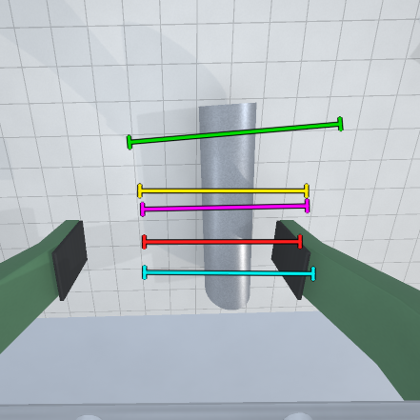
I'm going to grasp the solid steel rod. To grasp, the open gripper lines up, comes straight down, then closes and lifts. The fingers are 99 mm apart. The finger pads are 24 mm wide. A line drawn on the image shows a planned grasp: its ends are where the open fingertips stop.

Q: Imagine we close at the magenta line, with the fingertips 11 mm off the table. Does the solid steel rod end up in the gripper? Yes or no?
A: Yes
